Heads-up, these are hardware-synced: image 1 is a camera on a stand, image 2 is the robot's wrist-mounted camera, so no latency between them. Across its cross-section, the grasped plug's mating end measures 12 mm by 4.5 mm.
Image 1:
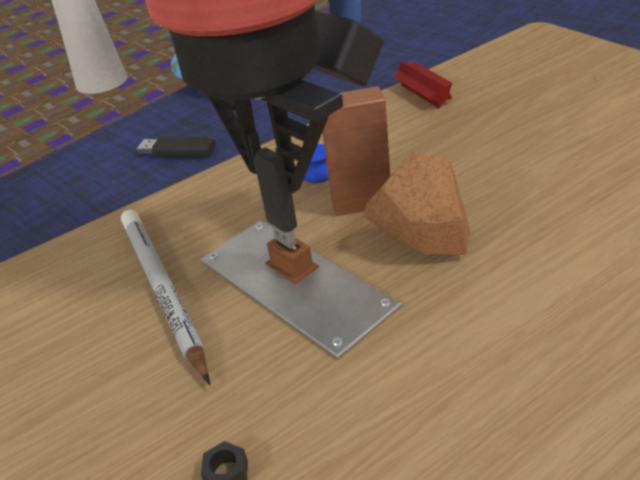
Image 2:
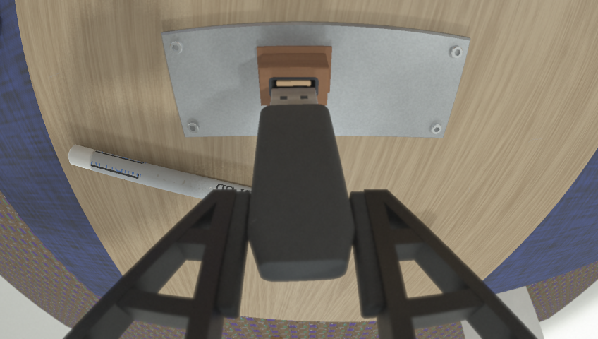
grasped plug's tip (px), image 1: (285, 241)
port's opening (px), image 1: (287, 244)
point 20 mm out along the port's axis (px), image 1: (281, 212)
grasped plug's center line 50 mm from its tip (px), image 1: (269, 159)
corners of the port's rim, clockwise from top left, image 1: (276, 241), (283, 237), (299, 246), (292, 251)
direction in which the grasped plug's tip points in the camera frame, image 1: [0.11, 0.74, 0.66]
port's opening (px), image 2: (293, 87)
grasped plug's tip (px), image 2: (293, 94)
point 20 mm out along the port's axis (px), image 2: (291, 125)
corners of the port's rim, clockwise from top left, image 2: (271, 79), (315, 79), (315, 95), (272, 95)
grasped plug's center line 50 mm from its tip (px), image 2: (302, 257)
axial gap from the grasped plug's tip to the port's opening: 0.0026 m
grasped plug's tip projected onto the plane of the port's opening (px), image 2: (293, 90)
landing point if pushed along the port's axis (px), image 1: (286, 245)
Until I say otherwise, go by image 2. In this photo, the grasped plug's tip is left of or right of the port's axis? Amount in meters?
0.0000 m
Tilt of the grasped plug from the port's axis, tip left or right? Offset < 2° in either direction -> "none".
left
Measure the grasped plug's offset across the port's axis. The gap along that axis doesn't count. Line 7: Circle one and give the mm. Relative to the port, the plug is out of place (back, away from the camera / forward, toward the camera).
Back, away from the camera, 1.0 mm
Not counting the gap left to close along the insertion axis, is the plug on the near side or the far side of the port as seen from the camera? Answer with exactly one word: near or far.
far
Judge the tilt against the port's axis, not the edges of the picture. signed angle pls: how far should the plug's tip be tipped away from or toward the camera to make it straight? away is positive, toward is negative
+2°
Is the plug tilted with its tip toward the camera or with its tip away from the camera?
It's tilted 2° with its tip toward the camera.
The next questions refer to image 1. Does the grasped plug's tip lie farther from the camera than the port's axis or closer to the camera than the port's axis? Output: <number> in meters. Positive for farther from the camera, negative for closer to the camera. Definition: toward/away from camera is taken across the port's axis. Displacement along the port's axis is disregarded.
-0.0006
